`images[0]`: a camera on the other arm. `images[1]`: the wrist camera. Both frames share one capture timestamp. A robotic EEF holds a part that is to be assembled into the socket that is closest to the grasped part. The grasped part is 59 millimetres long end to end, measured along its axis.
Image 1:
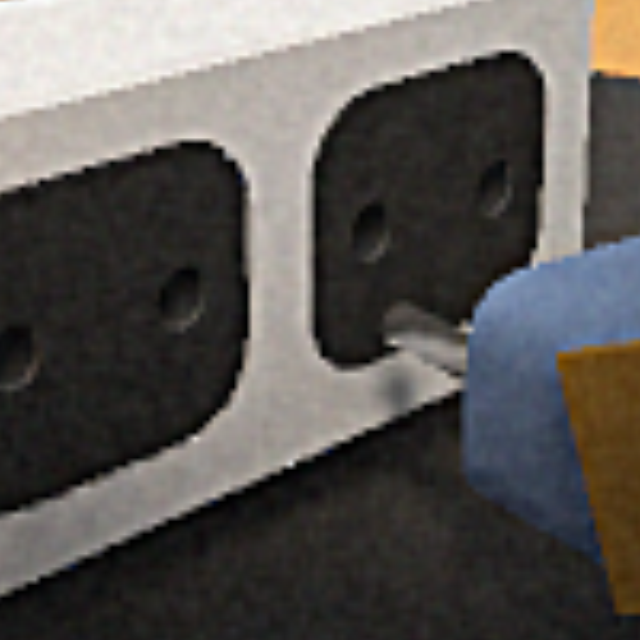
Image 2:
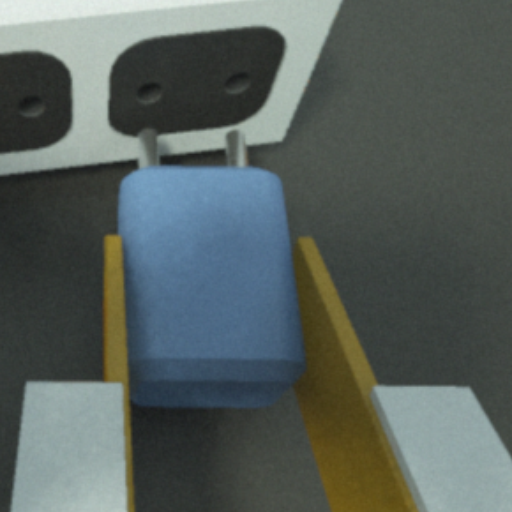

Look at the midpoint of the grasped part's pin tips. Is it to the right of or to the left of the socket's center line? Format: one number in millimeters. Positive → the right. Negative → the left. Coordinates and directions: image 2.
-3.1
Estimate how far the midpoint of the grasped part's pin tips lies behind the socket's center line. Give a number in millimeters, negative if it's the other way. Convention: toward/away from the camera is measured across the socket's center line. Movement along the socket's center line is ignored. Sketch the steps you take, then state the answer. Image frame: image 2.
Image 2: tip at [191, 133], socket at [193, 88]
Image 1: tip at [469, 300], socket at [435, 209]
Let g be the gap along the axis, d the offset away from image 2's camera, and s the offset to the right in image 2
s ≈ -3.1 mm
In image 2 it looks 9.0 mm out along the axis: 0.75 g + 0.66 d + 0.01 s = 9.0
In image 1 it looks 7.8 mm across the axis (down is positive): 0.73 d - 0.69 s = 7.8
Solving: g = 5.2 mm, d = 7.8 mm
Answer: 7.8
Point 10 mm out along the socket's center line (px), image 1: [512, 232]
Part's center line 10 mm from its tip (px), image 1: [536, 332]
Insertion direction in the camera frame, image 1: [-0.72, -0.24, 0.65]
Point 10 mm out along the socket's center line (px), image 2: [204, 124]
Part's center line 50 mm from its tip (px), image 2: [206, 347]
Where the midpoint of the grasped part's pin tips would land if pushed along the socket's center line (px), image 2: [186, 116]
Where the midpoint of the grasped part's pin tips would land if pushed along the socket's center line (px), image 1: [431, 287]
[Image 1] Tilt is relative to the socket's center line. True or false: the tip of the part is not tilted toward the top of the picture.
False
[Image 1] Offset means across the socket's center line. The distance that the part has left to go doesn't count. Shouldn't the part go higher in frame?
Yes
